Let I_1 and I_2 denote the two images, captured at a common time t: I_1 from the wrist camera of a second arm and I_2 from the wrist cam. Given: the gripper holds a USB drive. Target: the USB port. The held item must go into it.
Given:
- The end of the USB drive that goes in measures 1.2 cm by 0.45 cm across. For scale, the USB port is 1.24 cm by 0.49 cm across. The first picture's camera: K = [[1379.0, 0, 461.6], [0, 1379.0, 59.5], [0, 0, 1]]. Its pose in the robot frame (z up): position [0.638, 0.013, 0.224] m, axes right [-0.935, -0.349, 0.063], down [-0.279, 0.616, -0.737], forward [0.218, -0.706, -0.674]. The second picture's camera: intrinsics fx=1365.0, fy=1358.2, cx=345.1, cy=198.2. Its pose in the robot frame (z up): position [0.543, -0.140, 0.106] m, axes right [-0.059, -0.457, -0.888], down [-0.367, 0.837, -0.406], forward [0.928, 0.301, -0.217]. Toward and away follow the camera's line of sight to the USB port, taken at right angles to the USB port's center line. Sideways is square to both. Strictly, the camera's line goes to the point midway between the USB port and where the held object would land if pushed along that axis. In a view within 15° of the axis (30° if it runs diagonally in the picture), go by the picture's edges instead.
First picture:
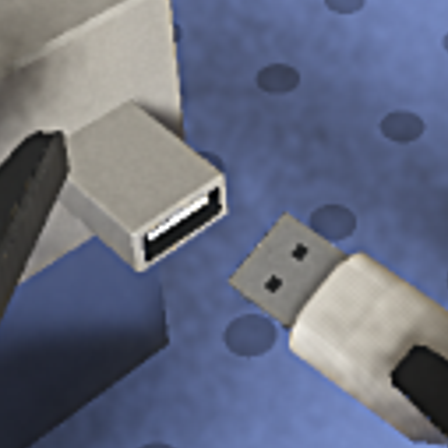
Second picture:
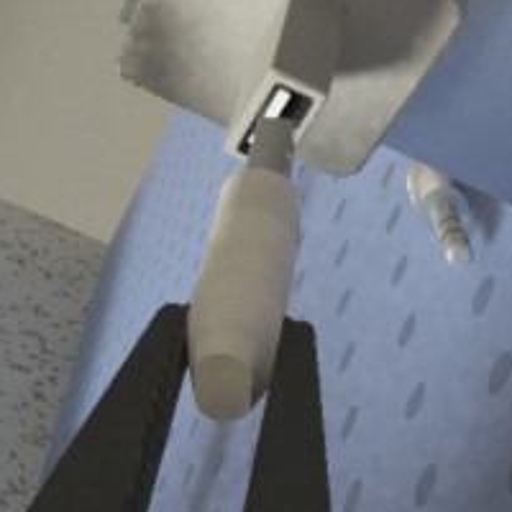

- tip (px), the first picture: [260, 252]
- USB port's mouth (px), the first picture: [183, 224]
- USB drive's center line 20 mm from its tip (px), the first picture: [373, 333]
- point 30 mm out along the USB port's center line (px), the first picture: [337, 355]
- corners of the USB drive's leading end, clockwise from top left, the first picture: [284, 210], [294, 223], [236, 293], [225, 281]
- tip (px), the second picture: [274, 157]
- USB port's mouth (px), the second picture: [274, 125]
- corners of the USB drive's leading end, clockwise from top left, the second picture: [258, 114], [296, 118], [290, 199], [253, 194]
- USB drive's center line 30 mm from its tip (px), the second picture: [236, 330]
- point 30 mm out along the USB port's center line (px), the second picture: [232, 291]
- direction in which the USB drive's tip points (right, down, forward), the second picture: [0.09, -0.61, 0.79]
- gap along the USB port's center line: 10.9 mm
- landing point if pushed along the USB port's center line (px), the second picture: [288, 102]
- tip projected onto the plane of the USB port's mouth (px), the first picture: [207, 207]
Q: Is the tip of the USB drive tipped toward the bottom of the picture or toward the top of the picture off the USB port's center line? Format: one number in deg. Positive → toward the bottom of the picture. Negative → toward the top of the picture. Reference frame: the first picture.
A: 3
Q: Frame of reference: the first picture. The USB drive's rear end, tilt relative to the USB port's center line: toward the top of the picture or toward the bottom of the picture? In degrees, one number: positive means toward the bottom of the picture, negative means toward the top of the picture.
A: -3
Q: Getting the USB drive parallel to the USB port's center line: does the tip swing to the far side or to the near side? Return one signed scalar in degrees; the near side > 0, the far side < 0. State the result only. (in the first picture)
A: -1
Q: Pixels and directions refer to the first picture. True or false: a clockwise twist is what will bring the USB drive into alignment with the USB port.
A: True
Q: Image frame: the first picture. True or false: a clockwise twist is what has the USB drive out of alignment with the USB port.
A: False
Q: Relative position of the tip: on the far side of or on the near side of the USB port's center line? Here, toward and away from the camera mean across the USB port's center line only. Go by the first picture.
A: far side
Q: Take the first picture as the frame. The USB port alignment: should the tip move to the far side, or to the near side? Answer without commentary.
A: near side
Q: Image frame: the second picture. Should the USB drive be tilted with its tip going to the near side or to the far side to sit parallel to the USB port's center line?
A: near side
